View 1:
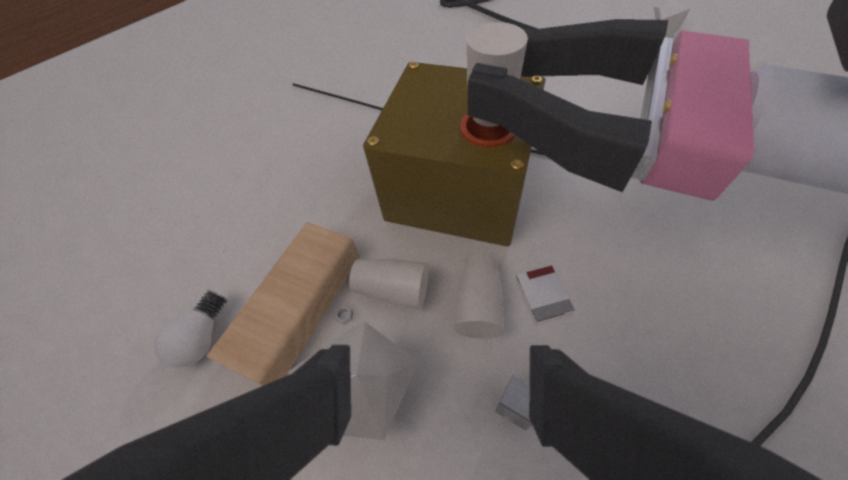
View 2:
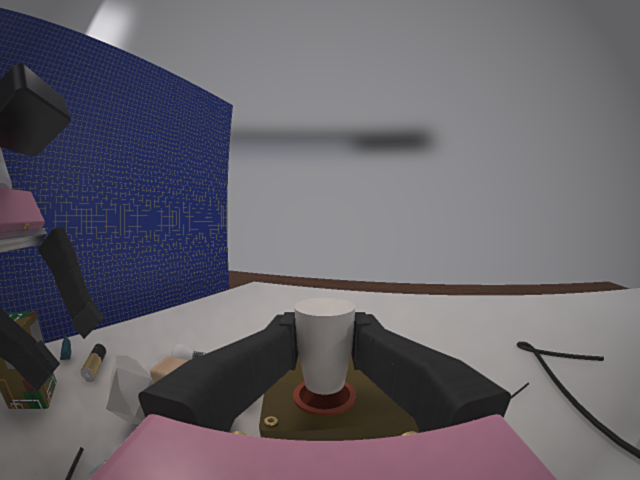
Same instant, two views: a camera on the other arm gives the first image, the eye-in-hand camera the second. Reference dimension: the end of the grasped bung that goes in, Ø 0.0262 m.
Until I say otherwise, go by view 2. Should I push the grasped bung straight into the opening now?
Yes. It's lined up and straight, so push it straight in.
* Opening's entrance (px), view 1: (489, 124)
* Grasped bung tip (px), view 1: (490, 114)
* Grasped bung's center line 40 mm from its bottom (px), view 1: (496, 44)
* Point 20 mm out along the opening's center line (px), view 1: (491, 94)
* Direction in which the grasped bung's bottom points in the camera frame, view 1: [0.06, 0.56, 0.83]
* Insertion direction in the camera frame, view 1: [0.06, 0.56, 0.83]
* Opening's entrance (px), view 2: (324, 393)
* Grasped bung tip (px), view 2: (324, 383)
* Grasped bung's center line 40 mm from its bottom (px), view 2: (324, 311)
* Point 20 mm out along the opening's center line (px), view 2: (324, 362)
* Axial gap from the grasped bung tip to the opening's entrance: 7.0 mm
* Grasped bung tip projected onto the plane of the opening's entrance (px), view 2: (324, 393)
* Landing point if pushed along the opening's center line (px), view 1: (489, 124)
